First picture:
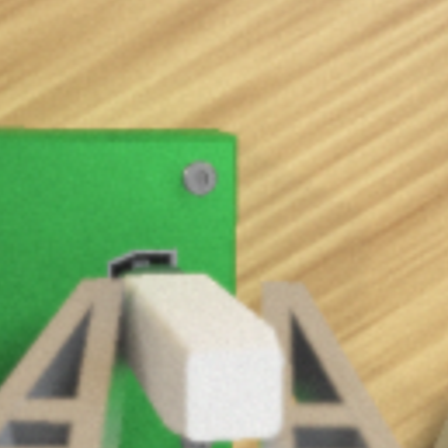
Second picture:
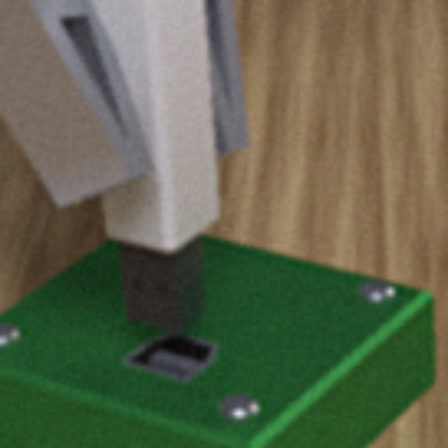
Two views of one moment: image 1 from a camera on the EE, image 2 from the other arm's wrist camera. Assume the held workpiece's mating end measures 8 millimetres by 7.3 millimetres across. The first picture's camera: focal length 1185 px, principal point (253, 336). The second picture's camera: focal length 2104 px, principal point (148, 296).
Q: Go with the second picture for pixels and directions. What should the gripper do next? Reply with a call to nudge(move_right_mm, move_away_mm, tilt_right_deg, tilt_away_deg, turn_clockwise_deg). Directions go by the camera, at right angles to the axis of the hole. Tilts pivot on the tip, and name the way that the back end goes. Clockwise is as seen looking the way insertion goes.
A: nudge(0.0, -0.3, 0, 0, 0)
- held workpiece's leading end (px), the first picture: (147, 296)
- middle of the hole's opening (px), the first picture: (142, 286)
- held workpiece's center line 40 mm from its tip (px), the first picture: (218, 377)
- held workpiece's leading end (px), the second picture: (171, 315)
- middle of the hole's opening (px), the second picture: (175, 355)
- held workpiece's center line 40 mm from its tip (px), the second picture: (144, 5)
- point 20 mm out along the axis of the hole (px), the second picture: (162, 208)
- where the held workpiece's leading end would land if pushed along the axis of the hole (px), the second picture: (174, 353)
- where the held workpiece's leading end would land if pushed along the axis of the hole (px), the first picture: (140, 288)
